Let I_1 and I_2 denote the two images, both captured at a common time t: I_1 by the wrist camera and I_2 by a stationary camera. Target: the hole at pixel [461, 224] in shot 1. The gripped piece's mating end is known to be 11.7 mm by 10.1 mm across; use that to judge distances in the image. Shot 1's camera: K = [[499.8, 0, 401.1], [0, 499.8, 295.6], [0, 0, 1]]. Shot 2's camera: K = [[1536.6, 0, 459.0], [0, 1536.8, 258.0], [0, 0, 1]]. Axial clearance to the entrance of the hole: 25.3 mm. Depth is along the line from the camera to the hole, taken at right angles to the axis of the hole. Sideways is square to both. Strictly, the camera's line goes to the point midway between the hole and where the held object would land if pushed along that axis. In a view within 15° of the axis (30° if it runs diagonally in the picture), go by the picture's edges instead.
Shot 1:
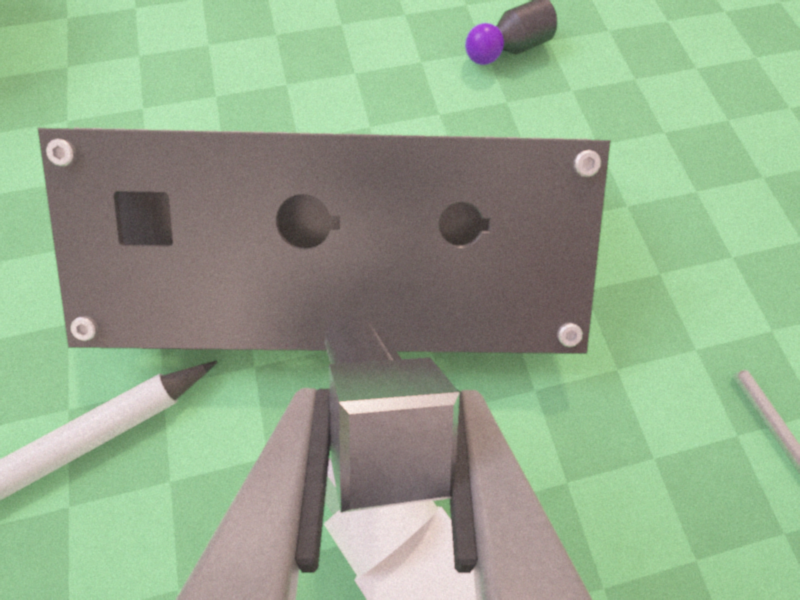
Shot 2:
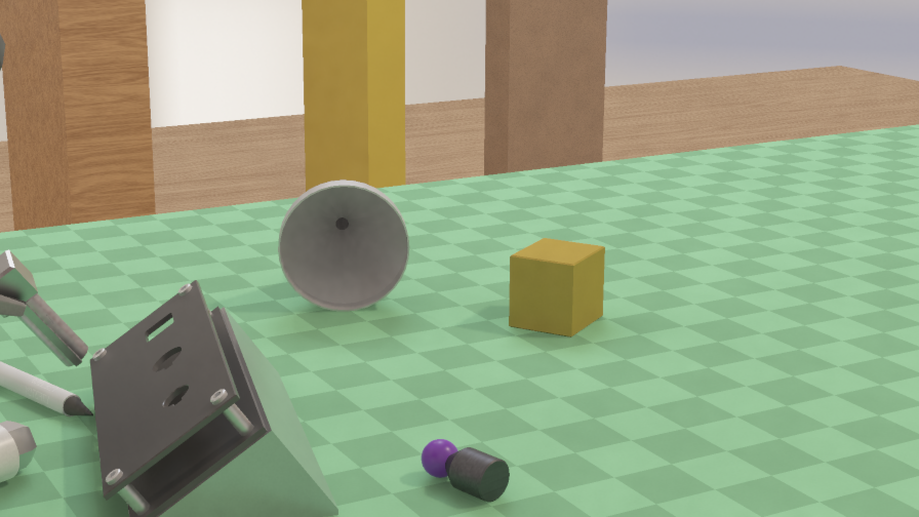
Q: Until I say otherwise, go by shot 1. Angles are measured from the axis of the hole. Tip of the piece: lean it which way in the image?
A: Right
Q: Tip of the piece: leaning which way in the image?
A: Left
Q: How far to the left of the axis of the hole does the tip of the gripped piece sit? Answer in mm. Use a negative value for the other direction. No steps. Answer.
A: 25.0
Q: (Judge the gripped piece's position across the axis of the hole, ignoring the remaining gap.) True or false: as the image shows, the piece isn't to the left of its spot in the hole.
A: False
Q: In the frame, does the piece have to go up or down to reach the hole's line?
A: It has to go up in the frame.
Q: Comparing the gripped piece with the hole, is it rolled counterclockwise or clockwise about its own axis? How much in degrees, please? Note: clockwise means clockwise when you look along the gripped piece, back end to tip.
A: 0 degrees
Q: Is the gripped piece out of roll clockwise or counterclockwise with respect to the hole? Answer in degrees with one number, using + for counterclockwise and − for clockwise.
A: 0
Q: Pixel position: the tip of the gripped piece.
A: x=350, y=339
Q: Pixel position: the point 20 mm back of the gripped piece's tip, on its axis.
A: x=367, y=377
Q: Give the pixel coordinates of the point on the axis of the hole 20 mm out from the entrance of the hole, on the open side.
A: x=474, y=233
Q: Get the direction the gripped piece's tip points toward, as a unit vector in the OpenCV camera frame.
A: [-0.23, -0.23, 0.95]
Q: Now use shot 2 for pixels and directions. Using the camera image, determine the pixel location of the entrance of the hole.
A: x=175, y=395
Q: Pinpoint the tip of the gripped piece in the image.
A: x=76, y=355
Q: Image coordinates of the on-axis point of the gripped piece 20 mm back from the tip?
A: x=39, y=317
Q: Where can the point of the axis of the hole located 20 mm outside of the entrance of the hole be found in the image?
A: x=138, y=352
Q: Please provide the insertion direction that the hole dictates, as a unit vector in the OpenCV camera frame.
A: [0.55, 0.75, 0.37]
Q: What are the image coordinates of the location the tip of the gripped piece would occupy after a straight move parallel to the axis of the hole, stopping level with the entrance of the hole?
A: x=122, y=407
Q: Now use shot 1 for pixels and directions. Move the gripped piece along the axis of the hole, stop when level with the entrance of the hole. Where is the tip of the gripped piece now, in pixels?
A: x=358, y=307
